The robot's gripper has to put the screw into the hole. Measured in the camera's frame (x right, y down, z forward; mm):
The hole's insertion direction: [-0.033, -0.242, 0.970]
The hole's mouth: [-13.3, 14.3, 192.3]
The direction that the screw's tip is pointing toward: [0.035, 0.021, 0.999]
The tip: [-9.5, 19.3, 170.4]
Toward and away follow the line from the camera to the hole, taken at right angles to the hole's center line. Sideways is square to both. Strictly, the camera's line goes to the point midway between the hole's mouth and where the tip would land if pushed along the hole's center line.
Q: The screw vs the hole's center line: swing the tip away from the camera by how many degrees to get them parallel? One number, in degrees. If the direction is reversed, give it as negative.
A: -14.9
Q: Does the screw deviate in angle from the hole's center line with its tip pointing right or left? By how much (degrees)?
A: 5.3 degrees right
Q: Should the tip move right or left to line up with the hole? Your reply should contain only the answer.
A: left
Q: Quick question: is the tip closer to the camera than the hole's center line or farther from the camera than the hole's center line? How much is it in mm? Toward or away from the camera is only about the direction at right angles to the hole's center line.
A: 1 mm closer
